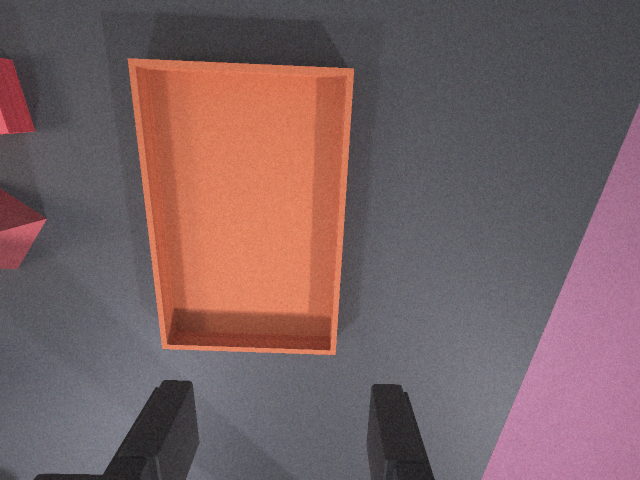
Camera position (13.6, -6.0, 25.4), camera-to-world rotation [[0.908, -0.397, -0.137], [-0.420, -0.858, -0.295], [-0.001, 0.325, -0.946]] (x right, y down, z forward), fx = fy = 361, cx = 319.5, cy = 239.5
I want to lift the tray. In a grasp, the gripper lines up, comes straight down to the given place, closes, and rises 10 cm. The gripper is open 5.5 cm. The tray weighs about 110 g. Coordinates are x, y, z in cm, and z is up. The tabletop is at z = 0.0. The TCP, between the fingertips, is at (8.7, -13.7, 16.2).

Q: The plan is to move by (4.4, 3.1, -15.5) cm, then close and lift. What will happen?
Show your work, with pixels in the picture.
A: Open fingertips: (302, 183) and (382, 185)
Their height above the table: 0.7 cm
Way in: clear.
The fingers overlap it by 1.4 cm from their tips.
Width at the pads: 0.4 cm
Once gripped, the pads press on it head-on.
Weight: about 110 g
Center of mass: (250, 220), 7.0 cm horizontally from the middle of where it's gripped
The pads can hold that.
Answer: It's held firmly, and lifts cleanly.
